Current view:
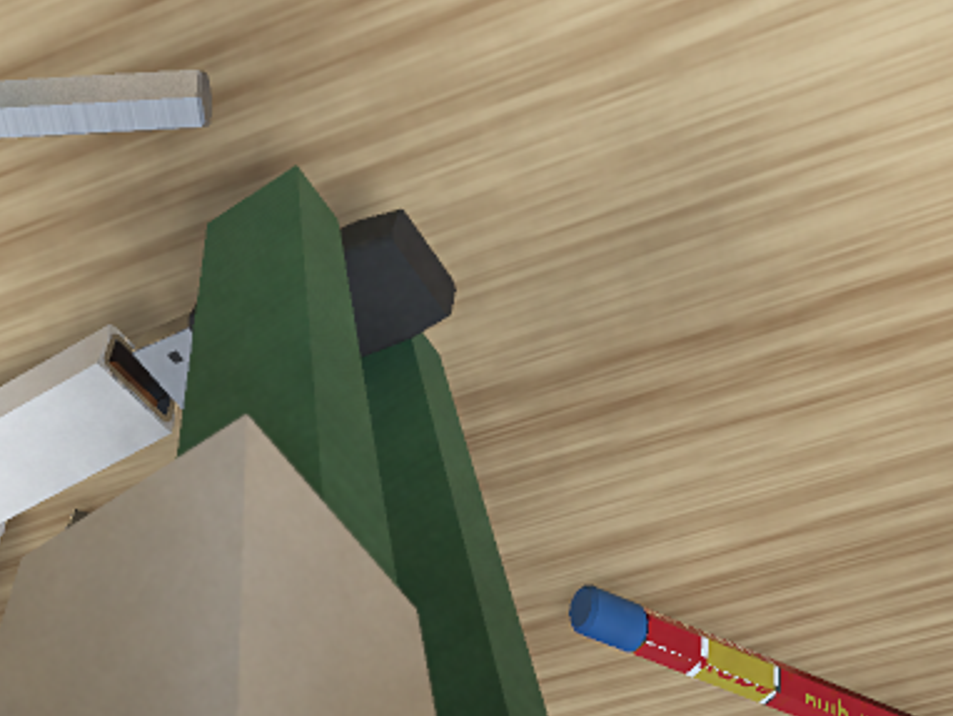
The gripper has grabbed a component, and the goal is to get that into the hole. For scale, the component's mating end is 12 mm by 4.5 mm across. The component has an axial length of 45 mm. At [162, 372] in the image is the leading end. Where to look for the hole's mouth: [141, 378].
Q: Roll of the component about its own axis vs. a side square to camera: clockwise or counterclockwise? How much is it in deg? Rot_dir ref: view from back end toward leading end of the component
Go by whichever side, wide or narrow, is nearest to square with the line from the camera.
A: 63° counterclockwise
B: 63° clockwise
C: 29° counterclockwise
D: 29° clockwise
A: C
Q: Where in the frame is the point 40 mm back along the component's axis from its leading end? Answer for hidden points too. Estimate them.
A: [393, 275]
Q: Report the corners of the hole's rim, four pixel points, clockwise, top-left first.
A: [116, 338], [172, 392], [166, 417], [107, 362]
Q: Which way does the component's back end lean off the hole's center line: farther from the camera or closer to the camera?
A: closer
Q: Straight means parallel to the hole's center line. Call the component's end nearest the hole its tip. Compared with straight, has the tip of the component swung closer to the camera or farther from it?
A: farther
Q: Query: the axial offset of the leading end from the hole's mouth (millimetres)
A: 4 mm
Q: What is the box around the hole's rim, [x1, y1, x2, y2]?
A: [107, 338, 172, 417]
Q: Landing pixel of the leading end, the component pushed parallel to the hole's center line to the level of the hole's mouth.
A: [141, 383]
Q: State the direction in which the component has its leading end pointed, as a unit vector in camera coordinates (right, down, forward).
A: [-0.83, 0.40, 0.40]
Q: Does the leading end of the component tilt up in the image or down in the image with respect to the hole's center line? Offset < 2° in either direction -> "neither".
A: up
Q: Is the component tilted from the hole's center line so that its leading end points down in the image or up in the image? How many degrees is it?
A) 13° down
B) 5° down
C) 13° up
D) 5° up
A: D
